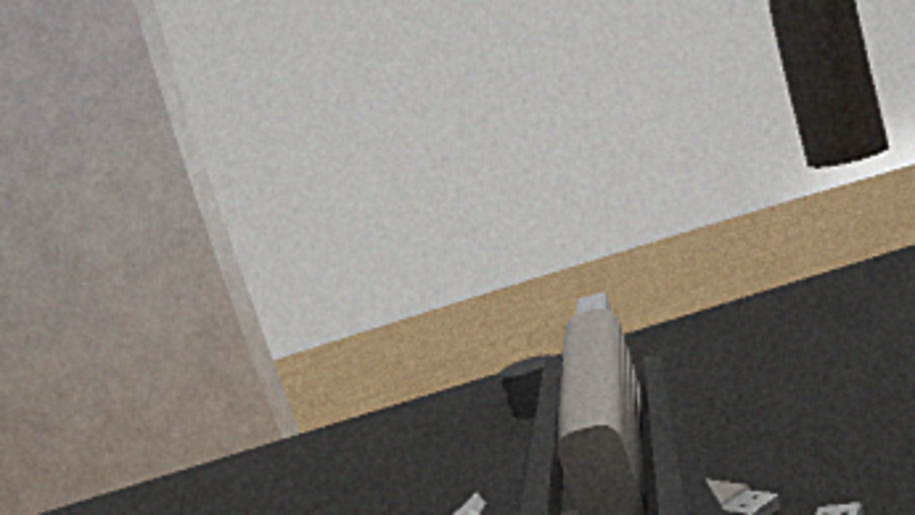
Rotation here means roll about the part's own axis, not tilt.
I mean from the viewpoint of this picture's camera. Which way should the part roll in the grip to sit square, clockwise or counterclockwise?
clockwise
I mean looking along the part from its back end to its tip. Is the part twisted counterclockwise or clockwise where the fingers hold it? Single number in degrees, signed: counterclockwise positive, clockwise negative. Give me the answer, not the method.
16.5
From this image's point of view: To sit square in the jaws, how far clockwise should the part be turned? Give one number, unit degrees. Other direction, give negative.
16.5
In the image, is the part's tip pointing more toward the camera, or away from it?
away
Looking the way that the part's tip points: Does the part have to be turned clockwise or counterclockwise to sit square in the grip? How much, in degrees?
clockwise, 16.5 degrees
